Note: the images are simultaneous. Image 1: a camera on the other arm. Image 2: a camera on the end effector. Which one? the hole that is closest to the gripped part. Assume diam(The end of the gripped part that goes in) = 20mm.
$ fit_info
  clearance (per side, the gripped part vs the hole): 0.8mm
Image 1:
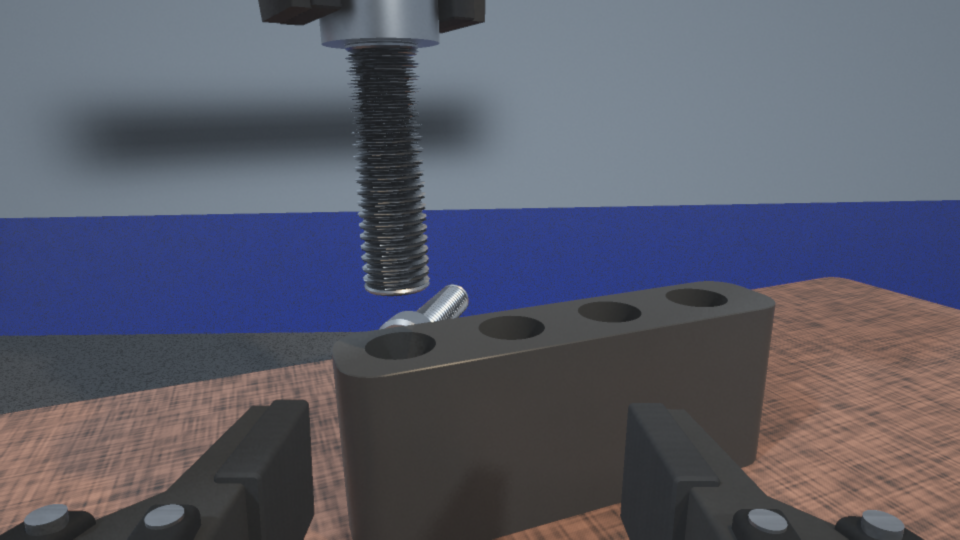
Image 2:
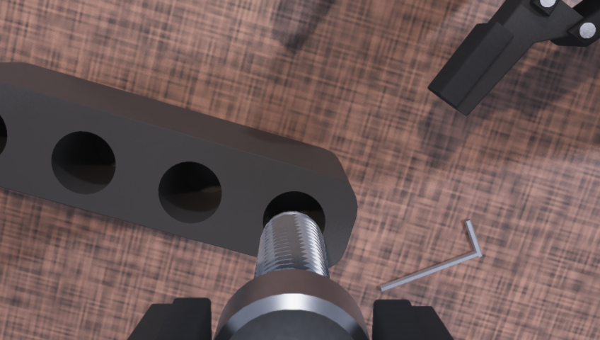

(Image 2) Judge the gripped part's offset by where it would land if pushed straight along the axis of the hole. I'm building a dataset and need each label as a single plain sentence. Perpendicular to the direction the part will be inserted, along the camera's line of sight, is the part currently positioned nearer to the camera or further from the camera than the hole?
It is positioned further from the camera.
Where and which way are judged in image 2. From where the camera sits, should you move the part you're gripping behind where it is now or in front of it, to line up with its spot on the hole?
In front
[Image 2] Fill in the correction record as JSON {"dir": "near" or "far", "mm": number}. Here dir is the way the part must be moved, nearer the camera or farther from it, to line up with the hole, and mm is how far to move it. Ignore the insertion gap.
{"dir": "near", "mm": 1.1}
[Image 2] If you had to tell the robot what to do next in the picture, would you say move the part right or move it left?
I'd say move it right.
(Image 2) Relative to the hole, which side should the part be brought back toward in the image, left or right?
Right
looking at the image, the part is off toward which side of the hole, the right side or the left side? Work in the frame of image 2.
the left side
